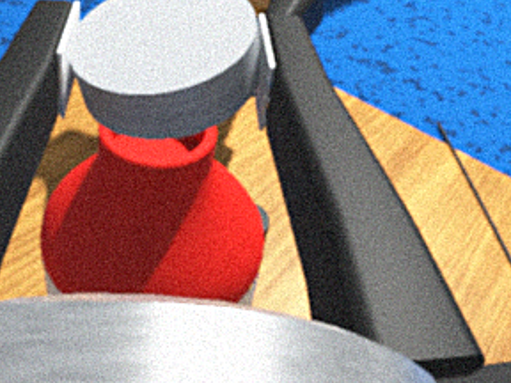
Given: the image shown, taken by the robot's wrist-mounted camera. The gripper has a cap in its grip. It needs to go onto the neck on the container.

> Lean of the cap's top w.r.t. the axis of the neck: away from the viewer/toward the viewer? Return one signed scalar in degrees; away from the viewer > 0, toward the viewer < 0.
-6
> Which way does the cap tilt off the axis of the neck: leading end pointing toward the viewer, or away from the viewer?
Away
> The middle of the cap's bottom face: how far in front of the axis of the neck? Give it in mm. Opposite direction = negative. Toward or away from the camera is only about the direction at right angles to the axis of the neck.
31.0
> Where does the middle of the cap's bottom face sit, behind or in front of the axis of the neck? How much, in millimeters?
In front, 31.0 mm
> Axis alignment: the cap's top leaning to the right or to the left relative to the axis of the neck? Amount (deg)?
Left, 13°
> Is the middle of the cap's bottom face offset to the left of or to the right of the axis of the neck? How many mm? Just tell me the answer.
Right, 2.7 mm
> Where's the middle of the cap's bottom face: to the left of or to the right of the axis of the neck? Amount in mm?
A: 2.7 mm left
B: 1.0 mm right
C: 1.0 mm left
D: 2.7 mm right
D
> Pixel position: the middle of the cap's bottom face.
[170, 75]
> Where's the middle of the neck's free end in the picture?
[157, 126]
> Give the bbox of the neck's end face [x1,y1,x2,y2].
[100, 93, 214, 164]
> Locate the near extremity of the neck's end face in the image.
[155, 164]
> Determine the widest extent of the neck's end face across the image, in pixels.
114 px
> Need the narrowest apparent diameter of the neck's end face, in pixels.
70 px
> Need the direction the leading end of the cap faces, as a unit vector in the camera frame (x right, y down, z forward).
[0.13, 0.78, 0.62]
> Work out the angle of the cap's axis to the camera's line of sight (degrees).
51°
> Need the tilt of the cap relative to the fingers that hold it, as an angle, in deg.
84°
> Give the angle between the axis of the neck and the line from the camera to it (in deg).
52°
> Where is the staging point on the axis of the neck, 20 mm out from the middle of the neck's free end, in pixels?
[160, 73]
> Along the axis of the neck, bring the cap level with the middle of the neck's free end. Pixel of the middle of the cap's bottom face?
[162, 196]
